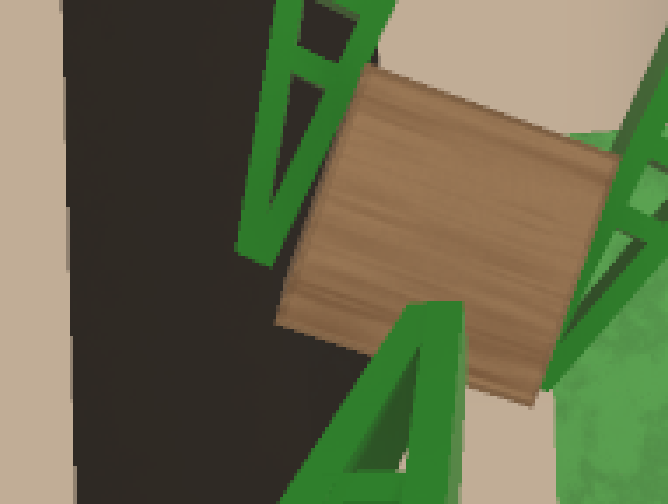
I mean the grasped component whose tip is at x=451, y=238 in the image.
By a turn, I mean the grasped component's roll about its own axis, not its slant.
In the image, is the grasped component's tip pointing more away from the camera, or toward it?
toward

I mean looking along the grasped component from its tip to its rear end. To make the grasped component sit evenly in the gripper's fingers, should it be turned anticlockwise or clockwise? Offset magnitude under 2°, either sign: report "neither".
clockwise
